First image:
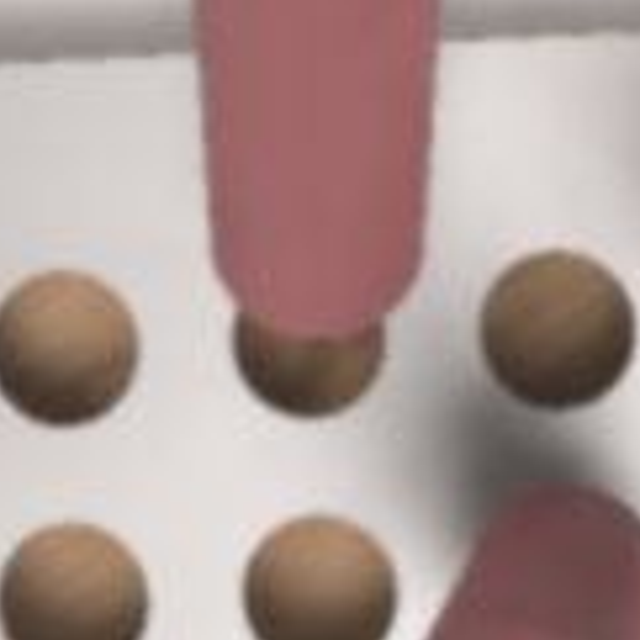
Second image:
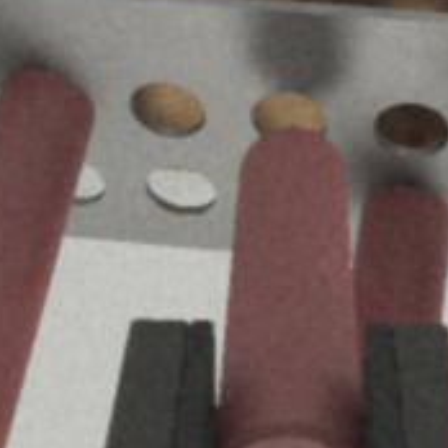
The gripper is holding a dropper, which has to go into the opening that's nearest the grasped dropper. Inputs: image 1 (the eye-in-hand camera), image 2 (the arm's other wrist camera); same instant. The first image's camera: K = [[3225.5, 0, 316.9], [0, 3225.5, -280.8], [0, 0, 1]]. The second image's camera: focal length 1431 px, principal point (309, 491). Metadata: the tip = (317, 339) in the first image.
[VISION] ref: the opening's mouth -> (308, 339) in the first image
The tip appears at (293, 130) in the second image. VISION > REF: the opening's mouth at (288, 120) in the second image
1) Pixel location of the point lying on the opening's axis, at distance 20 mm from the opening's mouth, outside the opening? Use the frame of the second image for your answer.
(268, 228)

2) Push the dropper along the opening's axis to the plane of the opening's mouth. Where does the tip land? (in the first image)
(320, 337)

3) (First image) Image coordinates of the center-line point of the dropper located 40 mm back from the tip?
(317, 83)

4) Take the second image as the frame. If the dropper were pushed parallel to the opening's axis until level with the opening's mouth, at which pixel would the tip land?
(295, 120)

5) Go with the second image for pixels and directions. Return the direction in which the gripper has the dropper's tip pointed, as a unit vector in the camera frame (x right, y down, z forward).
[0.00, -0.57, 0.82]

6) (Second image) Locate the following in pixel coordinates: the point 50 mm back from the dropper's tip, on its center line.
(290, 288)

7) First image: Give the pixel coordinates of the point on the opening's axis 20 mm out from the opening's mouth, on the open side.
(268, 362)

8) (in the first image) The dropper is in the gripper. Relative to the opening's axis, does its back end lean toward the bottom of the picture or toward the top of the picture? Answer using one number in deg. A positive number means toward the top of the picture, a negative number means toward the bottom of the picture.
26.8

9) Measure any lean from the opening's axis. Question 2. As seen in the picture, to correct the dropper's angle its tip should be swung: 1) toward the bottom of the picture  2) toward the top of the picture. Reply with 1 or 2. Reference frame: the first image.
2
